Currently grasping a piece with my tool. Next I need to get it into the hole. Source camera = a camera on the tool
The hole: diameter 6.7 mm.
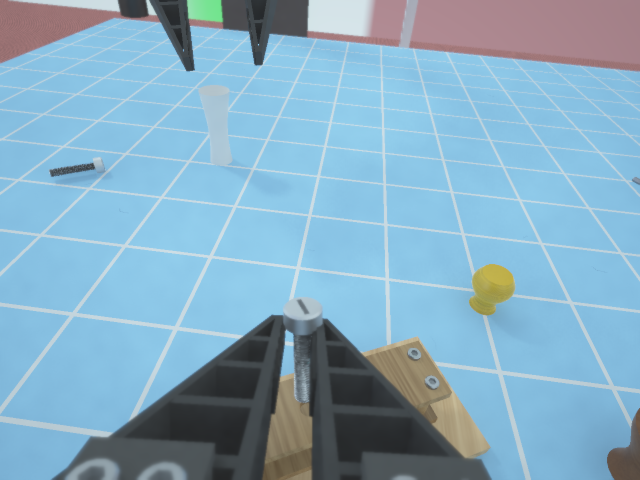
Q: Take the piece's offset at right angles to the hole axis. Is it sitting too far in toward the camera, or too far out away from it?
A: Too far in toward the camera
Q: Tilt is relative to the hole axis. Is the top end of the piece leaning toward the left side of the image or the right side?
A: Left side
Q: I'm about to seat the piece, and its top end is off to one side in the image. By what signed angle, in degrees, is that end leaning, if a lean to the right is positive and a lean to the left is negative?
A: -4°
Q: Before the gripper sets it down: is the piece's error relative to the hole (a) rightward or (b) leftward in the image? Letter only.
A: b
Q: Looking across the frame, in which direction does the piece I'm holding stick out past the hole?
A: To the left.
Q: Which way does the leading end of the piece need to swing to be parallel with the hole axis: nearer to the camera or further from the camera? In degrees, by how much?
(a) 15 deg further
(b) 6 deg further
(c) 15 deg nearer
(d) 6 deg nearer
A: a
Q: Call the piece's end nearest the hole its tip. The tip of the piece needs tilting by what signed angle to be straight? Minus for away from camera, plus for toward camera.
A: -15°
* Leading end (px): (303,396)
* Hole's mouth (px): (309,407)
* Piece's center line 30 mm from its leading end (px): (303,319)
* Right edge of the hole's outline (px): (318,407)
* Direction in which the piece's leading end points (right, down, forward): [-0.01, 0.91, 0.42]
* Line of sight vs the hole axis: 27 deg
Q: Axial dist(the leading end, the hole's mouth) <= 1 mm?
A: No
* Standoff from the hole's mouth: 12.0 mm
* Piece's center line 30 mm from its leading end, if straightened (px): (307,340)
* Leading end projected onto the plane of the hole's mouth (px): (302,413)
